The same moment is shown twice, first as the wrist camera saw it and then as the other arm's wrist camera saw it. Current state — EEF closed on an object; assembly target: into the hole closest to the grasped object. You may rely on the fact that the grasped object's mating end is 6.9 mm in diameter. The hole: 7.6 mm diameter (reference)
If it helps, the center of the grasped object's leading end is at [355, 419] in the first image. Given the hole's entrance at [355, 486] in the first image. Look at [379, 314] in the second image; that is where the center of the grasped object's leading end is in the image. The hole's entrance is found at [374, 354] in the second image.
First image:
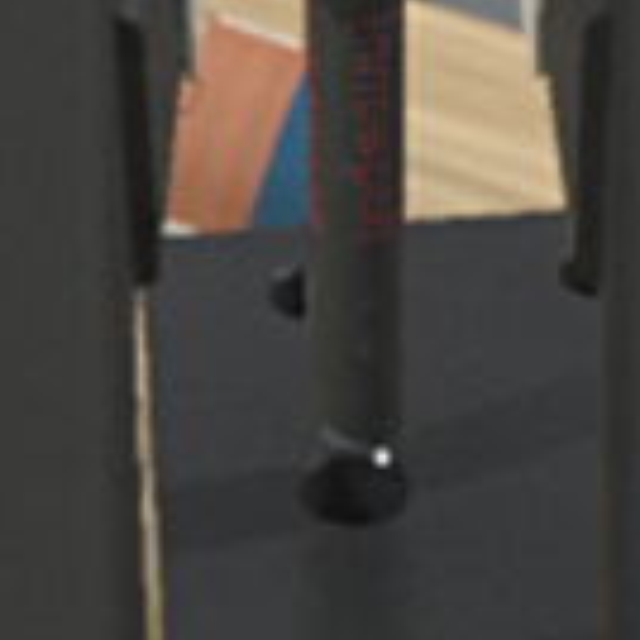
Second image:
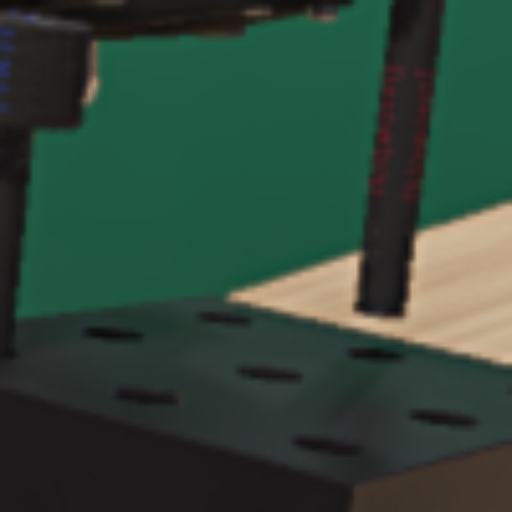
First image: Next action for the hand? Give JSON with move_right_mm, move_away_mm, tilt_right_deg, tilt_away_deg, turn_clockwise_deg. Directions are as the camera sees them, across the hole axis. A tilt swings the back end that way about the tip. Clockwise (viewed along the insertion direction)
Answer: {"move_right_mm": 0.0, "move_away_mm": 0.0, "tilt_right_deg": 0, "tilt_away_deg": 0, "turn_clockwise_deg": 0}
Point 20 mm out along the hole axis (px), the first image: [354, 230]
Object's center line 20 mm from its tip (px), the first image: [355, 159]
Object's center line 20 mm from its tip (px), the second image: [398, 161]
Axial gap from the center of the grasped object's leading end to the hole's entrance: 5 mm
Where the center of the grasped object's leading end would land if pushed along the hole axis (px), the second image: [374, 354]
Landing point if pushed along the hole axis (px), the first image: [355, 486]
